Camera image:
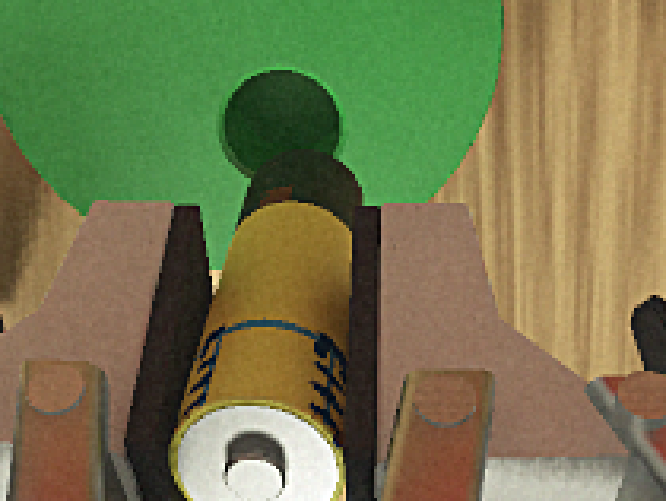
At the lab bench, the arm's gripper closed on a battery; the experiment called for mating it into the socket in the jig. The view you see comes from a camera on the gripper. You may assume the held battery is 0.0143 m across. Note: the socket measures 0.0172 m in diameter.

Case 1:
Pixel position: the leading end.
(305, 202)

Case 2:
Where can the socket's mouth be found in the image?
(281, 128)

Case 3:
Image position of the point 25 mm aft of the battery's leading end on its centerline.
(285, 308)

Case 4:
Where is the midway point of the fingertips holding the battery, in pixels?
(284, 279)

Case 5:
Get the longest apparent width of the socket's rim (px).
119

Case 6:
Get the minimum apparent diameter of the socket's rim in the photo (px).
110

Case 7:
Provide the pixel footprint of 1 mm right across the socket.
7.0

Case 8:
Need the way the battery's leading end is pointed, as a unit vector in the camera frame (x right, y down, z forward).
[0.00, -0.39, 0.92]

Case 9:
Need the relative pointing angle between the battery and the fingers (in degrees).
17.6

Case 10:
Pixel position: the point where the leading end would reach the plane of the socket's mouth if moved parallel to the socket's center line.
(318, 128)

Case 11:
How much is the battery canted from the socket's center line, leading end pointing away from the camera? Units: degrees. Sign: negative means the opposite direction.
+0.3
